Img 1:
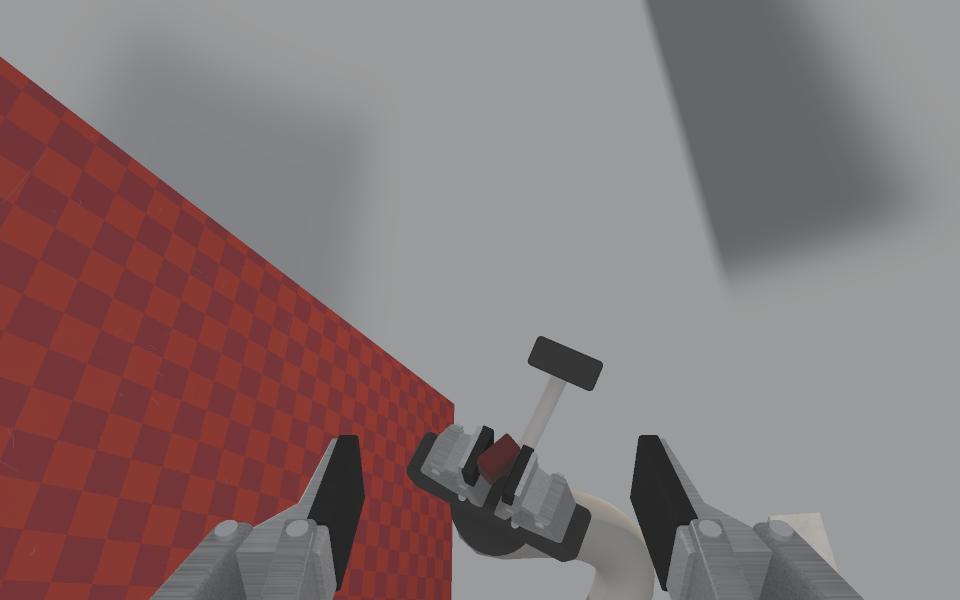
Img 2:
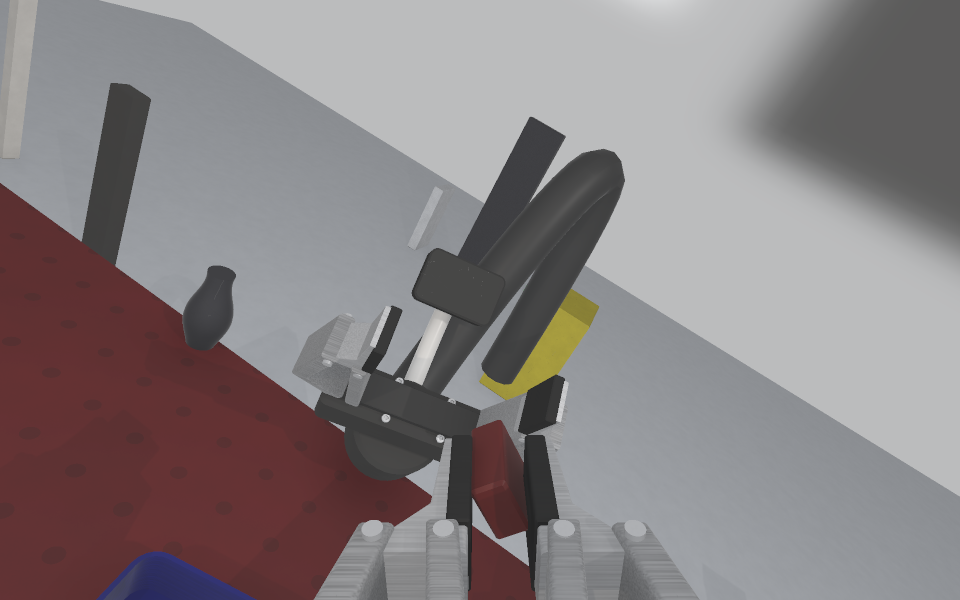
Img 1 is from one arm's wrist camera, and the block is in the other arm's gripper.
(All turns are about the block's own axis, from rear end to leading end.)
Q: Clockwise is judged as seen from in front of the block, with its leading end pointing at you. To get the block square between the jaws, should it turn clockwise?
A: no

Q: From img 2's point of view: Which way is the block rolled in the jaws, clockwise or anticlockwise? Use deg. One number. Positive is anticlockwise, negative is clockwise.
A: 24

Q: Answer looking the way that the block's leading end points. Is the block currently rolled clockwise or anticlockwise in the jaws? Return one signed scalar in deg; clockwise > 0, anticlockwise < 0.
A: -24

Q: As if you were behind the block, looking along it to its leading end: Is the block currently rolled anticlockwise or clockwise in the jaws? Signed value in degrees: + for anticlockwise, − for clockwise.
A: 24
